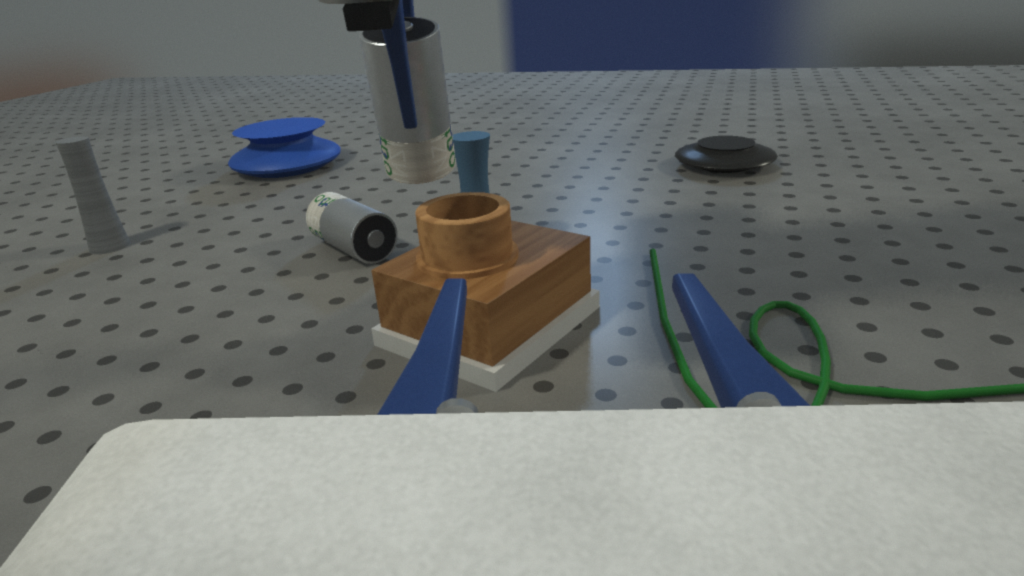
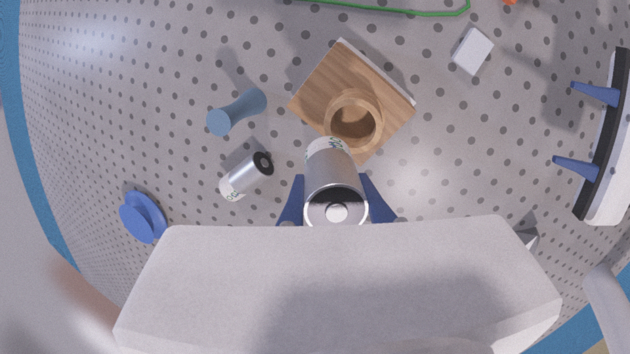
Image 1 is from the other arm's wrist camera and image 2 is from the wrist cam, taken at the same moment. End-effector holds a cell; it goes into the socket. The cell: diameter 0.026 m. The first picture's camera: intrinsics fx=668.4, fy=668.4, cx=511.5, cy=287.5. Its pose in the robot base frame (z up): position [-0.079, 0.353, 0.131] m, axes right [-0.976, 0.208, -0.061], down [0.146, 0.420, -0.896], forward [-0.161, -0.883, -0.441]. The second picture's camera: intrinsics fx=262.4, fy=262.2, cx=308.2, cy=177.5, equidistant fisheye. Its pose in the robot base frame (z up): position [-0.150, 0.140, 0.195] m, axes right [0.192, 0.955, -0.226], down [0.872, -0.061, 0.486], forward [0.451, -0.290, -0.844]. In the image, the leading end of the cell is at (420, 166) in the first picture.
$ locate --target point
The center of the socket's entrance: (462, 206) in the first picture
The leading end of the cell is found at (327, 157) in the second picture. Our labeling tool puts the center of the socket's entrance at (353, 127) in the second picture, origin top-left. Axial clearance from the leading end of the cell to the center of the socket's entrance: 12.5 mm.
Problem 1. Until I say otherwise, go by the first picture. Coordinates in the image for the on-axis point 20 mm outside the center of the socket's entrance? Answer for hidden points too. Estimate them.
(457, 152)
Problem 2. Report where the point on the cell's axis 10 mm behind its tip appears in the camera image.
(416, 142)
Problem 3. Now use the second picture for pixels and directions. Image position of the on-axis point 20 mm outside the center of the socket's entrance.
(350, 139)
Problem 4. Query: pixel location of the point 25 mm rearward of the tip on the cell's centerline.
(331, 180)
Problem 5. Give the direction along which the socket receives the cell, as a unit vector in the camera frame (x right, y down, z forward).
[0.23, -0.49, 0.84]
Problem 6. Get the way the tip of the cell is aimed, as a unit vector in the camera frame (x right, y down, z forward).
[-0.01, -0.50, 0.87]
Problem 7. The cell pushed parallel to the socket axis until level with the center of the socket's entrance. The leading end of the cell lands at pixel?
(331, 148)
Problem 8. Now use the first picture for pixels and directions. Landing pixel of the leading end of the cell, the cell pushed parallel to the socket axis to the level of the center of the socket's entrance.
(424, 198)
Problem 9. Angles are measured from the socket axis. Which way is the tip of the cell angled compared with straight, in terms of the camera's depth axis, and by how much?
Away from the camera, 13.3°
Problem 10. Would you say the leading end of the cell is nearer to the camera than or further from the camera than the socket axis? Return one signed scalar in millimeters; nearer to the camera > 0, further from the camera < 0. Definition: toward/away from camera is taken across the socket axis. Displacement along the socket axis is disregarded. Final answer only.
-14
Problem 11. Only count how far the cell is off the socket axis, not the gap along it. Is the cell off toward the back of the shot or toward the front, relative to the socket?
Toward the back
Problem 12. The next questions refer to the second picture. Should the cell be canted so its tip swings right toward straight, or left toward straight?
Right
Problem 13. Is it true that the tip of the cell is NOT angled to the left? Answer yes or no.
no
